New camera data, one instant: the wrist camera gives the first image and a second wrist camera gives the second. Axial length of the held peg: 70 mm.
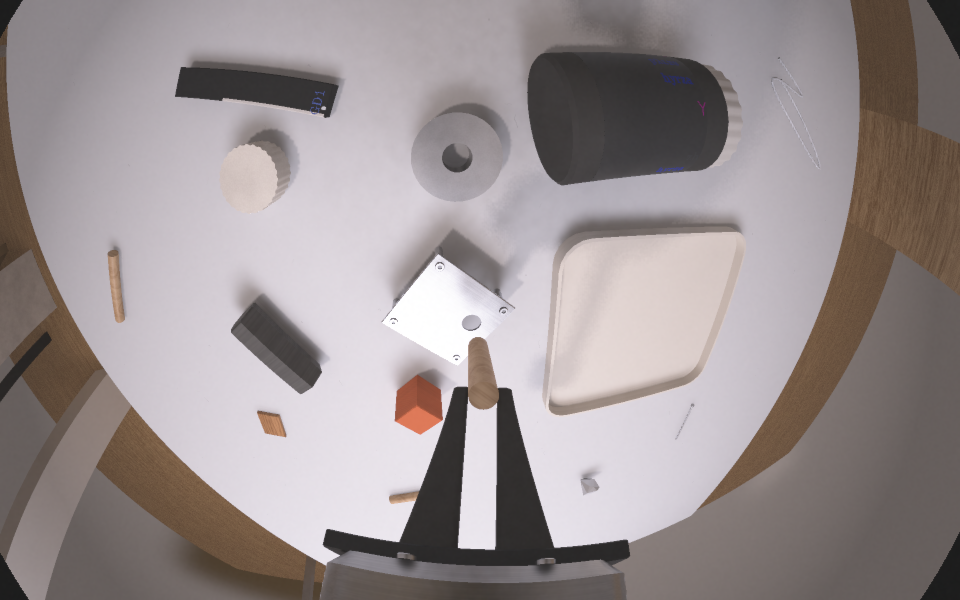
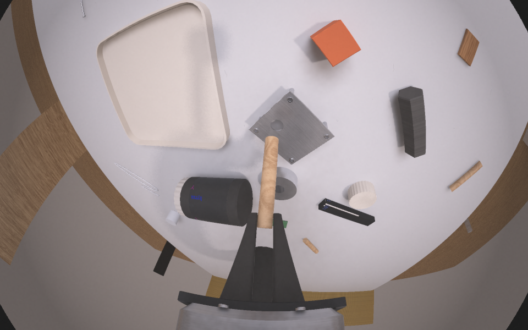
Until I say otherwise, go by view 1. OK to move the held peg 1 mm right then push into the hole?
No. That move goes the wrong way. Tilt the held peg's rear end 25° farther from the camera, pivoting on its tip. Shift the held peg 1 mm left. Then slide it straight in.
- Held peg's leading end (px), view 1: (477, 346)
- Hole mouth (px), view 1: (471, 322)
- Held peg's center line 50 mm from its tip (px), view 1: (481, 376)
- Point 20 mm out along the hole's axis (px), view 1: (475, 343)
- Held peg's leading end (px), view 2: (271, 139)
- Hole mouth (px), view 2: (276, 125)
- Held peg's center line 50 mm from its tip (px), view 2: (266, 200)
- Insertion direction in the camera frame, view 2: [0.20, -0.67, 0.72]
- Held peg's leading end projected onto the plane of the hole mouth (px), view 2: (275, 125)
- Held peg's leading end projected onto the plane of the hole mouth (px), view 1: (473, 322)

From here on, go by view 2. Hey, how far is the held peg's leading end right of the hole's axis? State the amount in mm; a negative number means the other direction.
-1

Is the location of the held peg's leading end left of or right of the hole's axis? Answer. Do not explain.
Left
